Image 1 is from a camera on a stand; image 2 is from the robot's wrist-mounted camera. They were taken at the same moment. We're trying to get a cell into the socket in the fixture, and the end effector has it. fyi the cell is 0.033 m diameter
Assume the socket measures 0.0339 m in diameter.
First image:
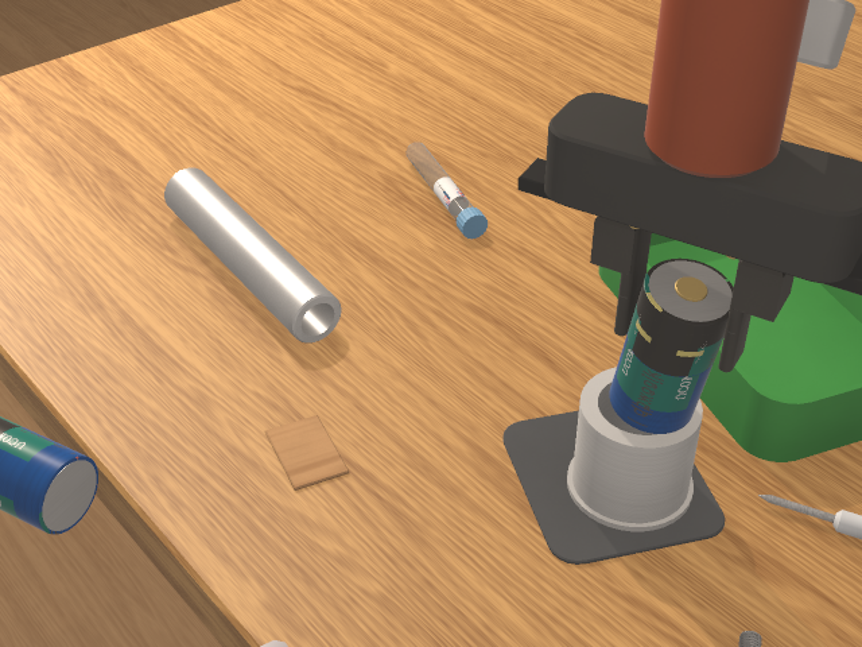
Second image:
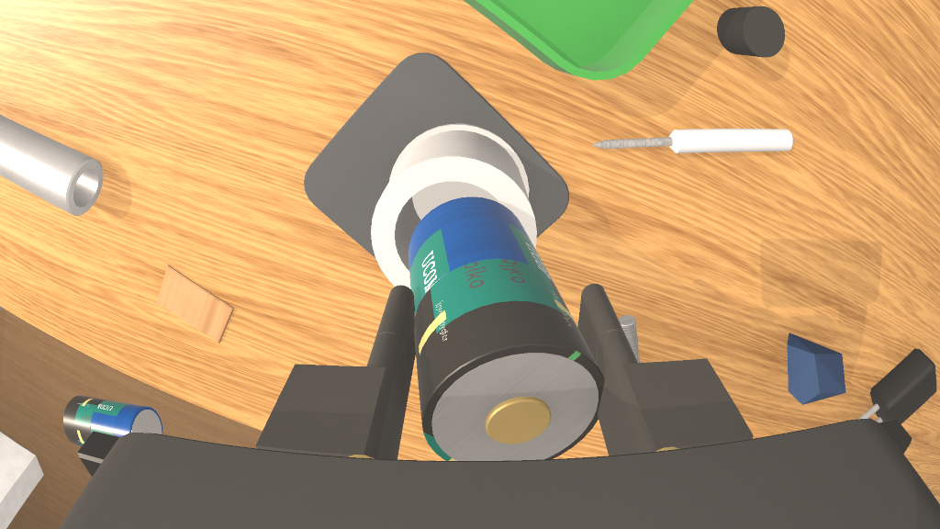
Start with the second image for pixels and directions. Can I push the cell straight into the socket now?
Not yet. Swing the cell's rear end 9 deg to the left and 4 deg nearer to the camera, pivoting on its tip. Shift the cell 4.5 mm to the left and 1.4 mm nearer to the camera. Then slide it straight in.
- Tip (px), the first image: [651, 400]
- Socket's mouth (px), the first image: [641, 405]
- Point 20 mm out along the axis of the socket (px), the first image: [646, 366]
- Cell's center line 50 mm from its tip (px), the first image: [683, 312]
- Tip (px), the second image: [468, 252]
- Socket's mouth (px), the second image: [453, 238]
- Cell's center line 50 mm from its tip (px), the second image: [505, 376]
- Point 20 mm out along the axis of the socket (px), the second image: [449, 269]
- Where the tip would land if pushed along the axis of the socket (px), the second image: [468, 244]
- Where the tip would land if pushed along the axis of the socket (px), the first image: [649, 411]
